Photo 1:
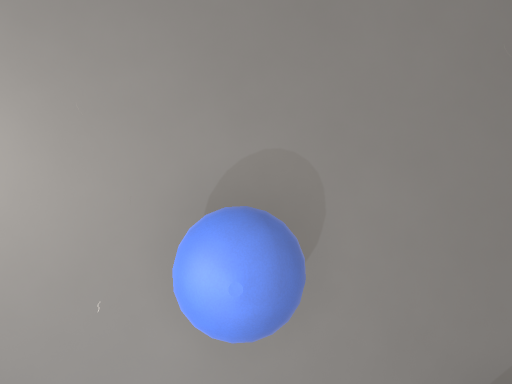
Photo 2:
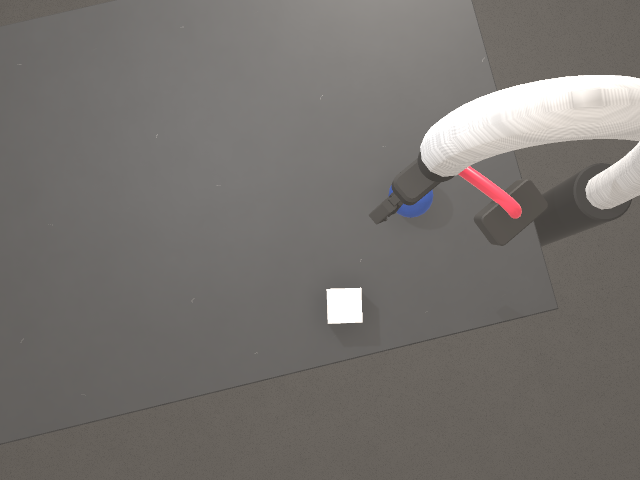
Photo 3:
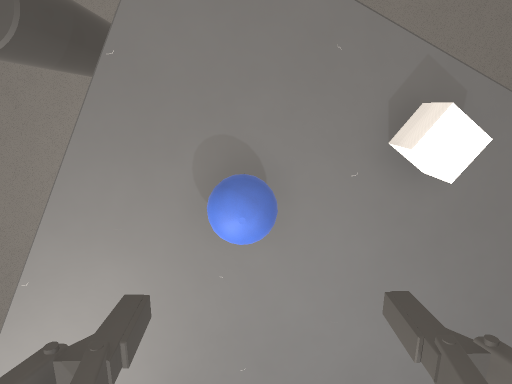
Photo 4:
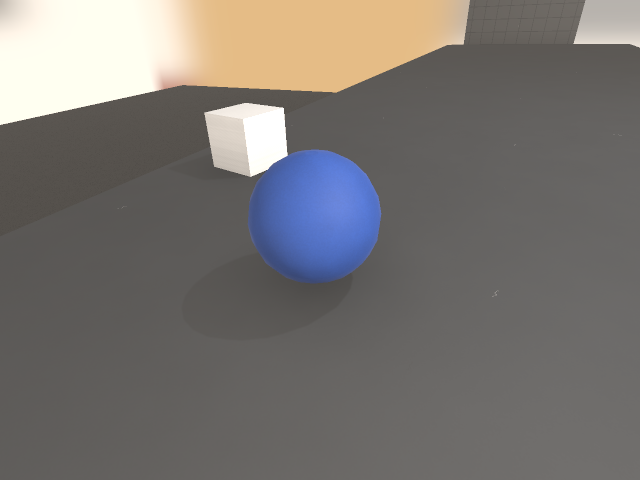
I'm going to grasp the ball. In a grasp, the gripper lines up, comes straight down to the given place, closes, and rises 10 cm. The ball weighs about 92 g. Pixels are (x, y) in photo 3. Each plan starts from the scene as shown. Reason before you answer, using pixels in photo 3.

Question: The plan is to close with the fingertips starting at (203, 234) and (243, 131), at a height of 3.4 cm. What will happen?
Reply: Way in: clear.
The fingers overlap it by 2.5 cm from their tips.
They only catch its edge, so the first finger pushes it aside.
Answer: A finger catches its edge, and pushes it aside.

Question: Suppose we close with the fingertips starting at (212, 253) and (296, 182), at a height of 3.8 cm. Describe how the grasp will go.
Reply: Way in: clear.
The fingers overlap it by 2.7 cm from their tips.
Width at the pads: 6.2 cm
Once gripped, the pads press on it about 20° from head-on.
Weight: about 92 g
Center of mass: (242, 209), 1.3 cm horizontally from the middle of where it's gripped
The pads can hold that.
Answer: It's held firmly, and lifts cleanly.

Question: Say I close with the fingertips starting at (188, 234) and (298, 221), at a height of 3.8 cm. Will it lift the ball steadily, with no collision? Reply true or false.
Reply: Way in: clear.
The fingers overlap it by 2.6 cm from their tips.
Width at the pads: 5.9 cm
Once gripped, the pads press on it about 20° from head-on.
Weight: about 92 g
Center of mass: (242, 209), 1.7 cm horizontally from the middle of where it's gripped
The pads can hold that.
Answer: true
